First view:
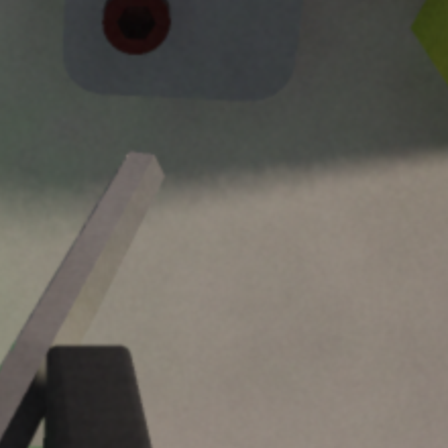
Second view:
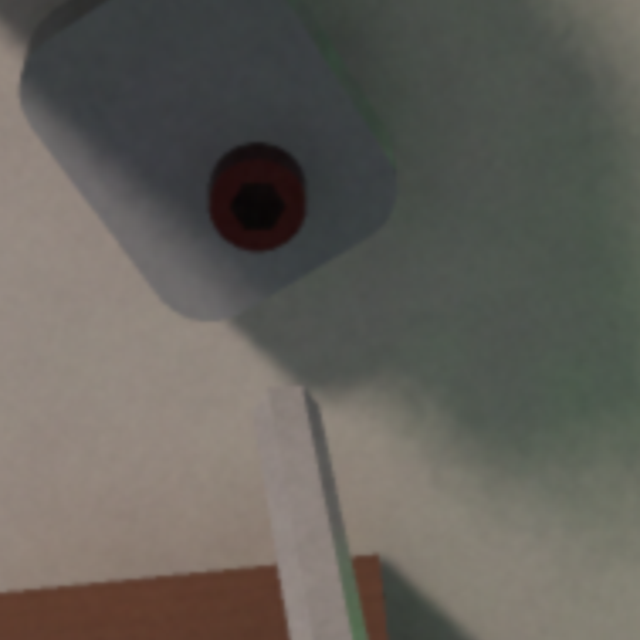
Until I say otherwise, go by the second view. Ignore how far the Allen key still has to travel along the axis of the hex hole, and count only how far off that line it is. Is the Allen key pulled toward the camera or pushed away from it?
pulled

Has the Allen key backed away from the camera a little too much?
No

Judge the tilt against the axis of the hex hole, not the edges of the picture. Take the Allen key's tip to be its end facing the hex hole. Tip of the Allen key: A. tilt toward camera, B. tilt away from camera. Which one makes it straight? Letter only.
B

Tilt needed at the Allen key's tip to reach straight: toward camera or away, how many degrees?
Away, 10°

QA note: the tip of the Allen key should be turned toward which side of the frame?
Right

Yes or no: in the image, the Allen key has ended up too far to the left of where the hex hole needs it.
No
